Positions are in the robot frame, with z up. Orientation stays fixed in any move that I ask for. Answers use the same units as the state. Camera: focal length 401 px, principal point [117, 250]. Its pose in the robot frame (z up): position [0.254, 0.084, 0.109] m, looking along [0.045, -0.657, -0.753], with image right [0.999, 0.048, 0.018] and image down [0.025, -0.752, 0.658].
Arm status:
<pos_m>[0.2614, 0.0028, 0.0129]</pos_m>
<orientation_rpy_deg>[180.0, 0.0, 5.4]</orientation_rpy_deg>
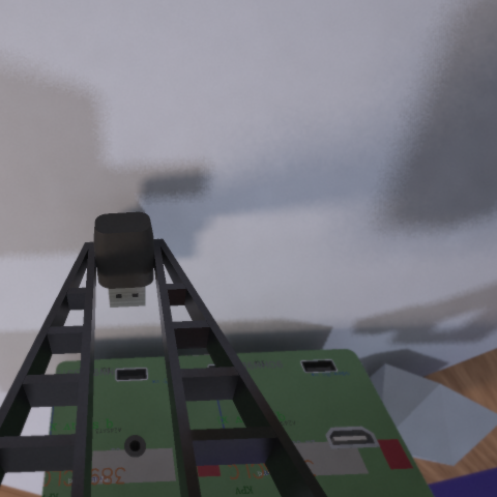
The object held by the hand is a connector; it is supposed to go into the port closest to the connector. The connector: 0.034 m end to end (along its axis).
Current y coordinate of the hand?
0.0028
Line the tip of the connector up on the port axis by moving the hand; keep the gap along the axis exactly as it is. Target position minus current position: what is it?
[0.0001, 0.0000, -0.0001]
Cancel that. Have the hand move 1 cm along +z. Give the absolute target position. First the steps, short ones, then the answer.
Now at [0.2614, 0.0028, 0.0129]
Move by [0.0000, 0.0000, 0.0100]
x: 0.2614 + 0.0000 = 0.2614
y: 0.0028 + 0.0000 = 0.0028
z: 0.0129 + 0.0100 = 0.0229
So: [0.2614, 0.0028, 0.0229]
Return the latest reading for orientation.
[180.0, 0.0, 5.4]
